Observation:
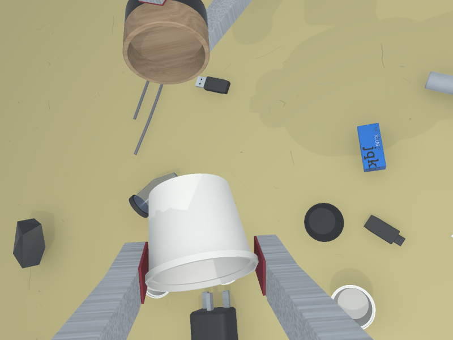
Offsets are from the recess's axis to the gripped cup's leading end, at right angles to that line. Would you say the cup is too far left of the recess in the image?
No

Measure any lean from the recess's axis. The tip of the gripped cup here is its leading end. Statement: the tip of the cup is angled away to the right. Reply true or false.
false
